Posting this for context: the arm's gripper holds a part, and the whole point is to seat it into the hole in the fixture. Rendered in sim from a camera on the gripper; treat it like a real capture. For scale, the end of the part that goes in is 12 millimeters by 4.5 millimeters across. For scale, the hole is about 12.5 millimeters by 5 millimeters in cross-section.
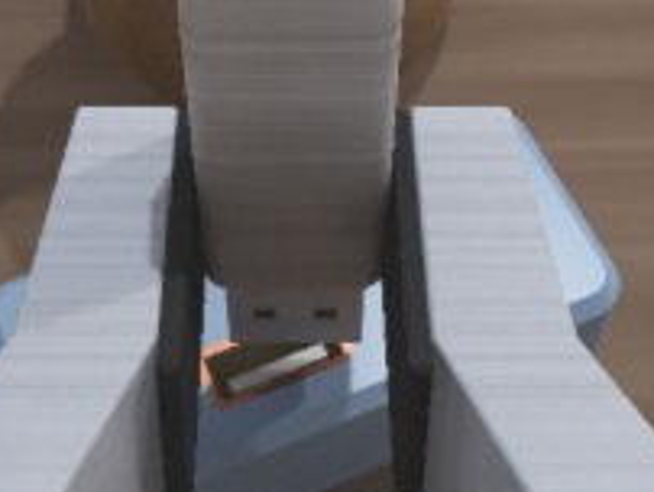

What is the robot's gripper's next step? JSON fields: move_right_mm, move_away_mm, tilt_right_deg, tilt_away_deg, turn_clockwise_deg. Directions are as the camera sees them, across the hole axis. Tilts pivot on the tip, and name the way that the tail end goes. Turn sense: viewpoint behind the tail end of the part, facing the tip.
{"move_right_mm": -2.0, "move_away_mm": -0.8, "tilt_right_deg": 1, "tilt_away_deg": -1, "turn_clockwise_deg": -24}
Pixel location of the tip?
x=295, y=322
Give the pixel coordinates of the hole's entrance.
x=273, y=356
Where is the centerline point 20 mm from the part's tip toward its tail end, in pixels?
x=293, y=201
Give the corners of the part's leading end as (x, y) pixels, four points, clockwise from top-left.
x=230, y=301, x=361, y=301, x=362, y=344, x=229, y=345
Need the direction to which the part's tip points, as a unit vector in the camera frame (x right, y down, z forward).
[0.01, 0.56, 0.83]
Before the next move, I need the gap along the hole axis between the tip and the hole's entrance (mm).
5.1 mm
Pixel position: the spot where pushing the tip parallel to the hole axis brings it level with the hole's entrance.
x=295, y=348
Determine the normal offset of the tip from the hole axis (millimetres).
2.2 mm
